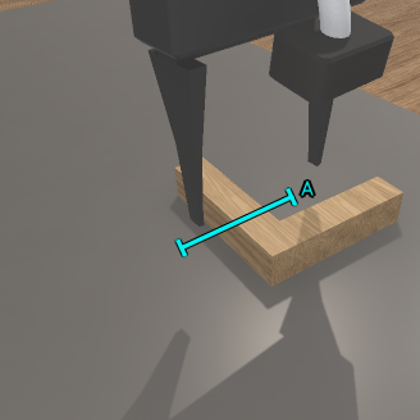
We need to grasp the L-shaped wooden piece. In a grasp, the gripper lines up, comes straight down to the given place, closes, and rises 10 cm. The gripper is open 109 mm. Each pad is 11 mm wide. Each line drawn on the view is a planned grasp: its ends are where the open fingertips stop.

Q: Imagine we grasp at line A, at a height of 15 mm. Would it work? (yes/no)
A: yes
